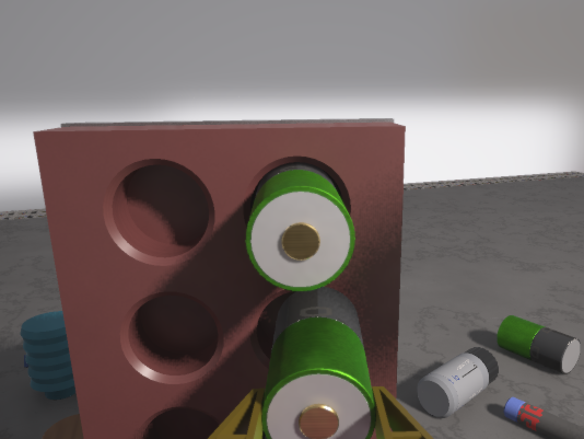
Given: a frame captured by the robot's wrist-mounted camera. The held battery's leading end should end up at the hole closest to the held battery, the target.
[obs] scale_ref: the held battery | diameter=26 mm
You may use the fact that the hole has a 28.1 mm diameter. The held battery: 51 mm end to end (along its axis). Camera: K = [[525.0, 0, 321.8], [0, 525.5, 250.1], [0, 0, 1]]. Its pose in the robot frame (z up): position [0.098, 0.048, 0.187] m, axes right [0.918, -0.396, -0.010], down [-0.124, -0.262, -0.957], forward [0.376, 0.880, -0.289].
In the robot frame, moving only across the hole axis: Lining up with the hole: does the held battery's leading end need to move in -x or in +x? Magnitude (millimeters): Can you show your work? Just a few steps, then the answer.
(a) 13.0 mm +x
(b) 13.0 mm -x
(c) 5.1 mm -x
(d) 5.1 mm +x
Move right ≈ -5.7 mm, along [0.94, -0.33, 0.08]
Move away from the camera ≈ 3.3 mm, along [0.07, -0.03, -1.00]
x: -5.7 × 0.94 + 3.3 × 0.07 = -5.1 mm
Final answer: c

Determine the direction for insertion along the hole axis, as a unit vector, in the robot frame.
[0.33, 0.94, 0.00]

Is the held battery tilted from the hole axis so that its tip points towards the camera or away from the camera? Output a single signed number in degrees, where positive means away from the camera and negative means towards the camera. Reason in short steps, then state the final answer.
If it were straight, the held battery would be seen about 25° from end-on
It's seen about 25° from end-on
Its back end leans 25 - 25 = 0°
Final answer: 0

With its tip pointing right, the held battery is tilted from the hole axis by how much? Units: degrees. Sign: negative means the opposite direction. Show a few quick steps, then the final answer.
Tip at (317, 324)
50 mm back along its center line: (318, 420)
If it were straight, that would be at (331, 417)
The difference has a component of 12.4 px left
At about 4.44 px/mm, that's 12.4 / 4.44 = 2.8 mm
Its back end leans asin(2.8 / 50) = 3° that way, so its tip points right
Final answer: 3

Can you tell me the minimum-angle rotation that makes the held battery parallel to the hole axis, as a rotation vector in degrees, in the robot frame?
[-1, 0, 3]

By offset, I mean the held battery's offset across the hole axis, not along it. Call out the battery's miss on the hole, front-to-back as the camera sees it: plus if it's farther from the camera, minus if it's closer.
-3.3 mm

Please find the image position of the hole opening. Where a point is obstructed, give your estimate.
(300, 334)

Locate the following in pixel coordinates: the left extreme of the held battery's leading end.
(276, 327)

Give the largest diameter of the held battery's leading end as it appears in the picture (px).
82

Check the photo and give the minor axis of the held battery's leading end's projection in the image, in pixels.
74

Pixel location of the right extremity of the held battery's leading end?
(358, 320)

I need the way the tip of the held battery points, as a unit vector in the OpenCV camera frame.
[-0.01, -0.30, 0.95]

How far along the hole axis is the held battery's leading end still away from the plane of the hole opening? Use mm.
1.0 mm

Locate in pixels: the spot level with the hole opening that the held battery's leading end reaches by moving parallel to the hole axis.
(317, 322)
